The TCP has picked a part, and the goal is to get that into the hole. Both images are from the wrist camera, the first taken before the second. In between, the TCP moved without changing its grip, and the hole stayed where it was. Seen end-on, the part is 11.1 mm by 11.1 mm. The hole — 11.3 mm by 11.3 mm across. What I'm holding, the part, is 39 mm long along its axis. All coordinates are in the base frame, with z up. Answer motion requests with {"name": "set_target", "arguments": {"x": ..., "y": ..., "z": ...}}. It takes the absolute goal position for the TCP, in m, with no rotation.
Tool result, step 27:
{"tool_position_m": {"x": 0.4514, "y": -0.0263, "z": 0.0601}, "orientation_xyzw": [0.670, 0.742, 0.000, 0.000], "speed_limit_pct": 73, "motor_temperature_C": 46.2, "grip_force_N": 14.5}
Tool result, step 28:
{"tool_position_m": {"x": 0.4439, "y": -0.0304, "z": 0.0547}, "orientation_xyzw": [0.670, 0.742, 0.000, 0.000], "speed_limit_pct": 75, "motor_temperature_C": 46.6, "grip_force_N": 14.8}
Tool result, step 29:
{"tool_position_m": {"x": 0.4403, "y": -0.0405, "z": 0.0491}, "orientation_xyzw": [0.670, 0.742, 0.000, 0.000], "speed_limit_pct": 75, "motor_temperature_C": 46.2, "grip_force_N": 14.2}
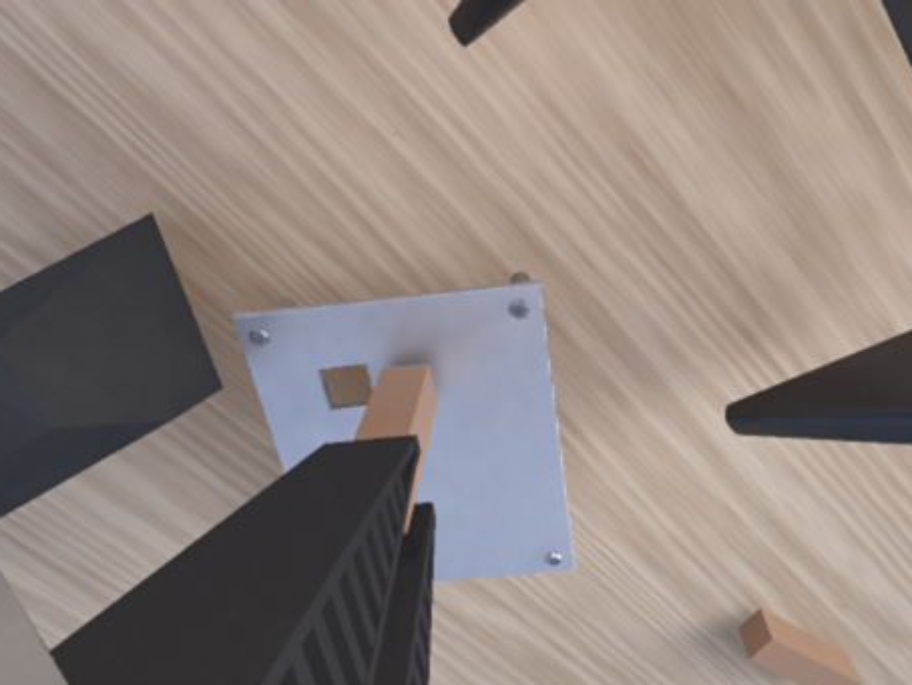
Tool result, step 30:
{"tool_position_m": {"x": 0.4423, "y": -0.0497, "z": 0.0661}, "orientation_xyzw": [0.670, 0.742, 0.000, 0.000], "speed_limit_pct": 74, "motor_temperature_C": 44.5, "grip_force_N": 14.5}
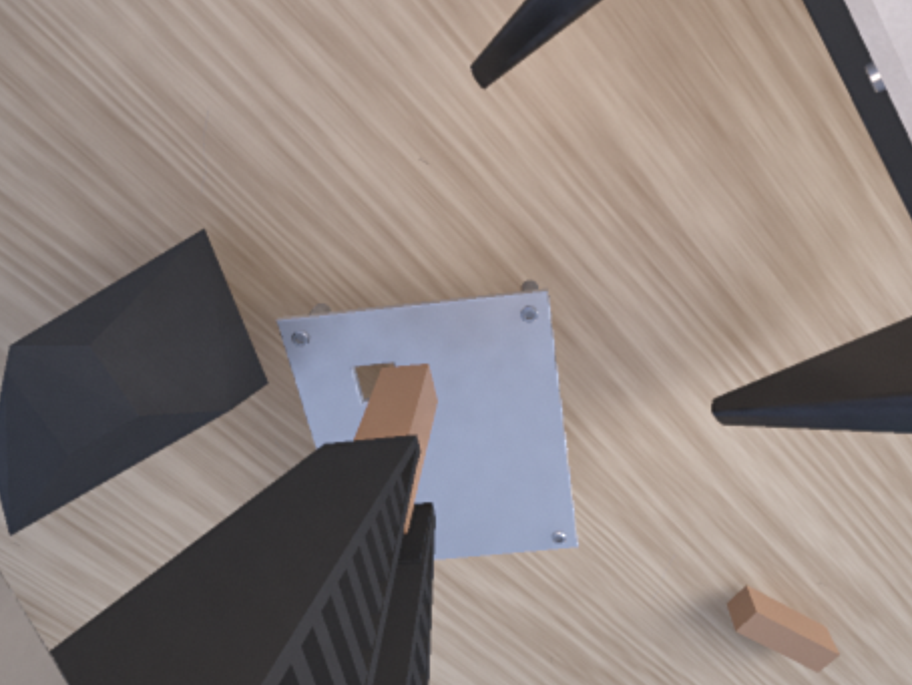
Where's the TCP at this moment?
{"x": 0.4423, "y": -0.0497, "z": 0.0661}
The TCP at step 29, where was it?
{"x": 0.4403, "y": -0.0405, "z": 0.0491}
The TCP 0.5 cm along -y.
{"name": "set_target", "arguments": {"x": 0.4423, "y": -0.0547, "z": 0.0661}}
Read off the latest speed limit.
74%
